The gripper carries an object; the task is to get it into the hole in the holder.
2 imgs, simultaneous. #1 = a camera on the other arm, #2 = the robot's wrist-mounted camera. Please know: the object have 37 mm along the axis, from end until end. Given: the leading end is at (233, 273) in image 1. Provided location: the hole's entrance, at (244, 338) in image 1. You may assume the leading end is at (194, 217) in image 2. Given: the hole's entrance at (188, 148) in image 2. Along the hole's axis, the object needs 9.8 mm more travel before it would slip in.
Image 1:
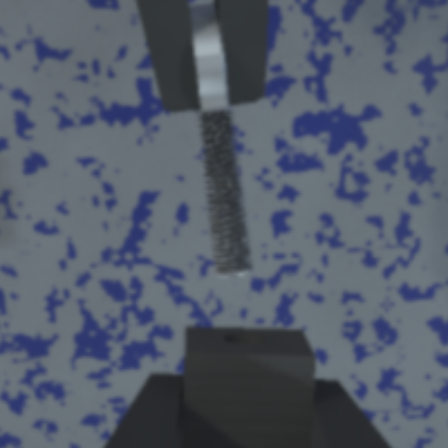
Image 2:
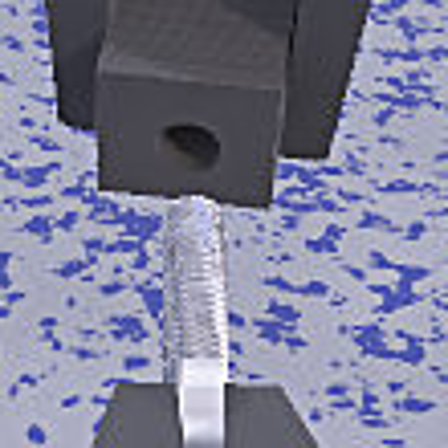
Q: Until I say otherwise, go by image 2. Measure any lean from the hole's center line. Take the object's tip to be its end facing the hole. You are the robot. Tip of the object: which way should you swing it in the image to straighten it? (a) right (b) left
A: a

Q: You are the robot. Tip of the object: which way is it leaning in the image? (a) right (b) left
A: b

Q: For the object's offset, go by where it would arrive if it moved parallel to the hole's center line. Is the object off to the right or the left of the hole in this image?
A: The right

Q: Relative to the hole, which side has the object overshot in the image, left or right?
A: Right
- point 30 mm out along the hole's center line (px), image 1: (253, 132)
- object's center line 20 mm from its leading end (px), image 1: (217, 134)
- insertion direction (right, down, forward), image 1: [-0.03, 0.98, 0.22]
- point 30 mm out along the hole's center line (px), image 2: (139, 369)
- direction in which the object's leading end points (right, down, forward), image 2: [0.02, -0.72, 0.69]
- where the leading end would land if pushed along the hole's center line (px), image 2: (207, 150)
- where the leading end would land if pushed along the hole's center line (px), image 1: (231, 338)

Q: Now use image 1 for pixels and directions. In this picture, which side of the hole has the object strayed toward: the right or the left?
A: It has strayed toward the left.

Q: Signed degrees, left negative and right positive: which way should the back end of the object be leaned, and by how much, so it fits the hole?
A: +9°

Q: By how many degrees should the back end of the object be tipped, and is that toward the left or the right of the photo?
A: 9°, toward the right.
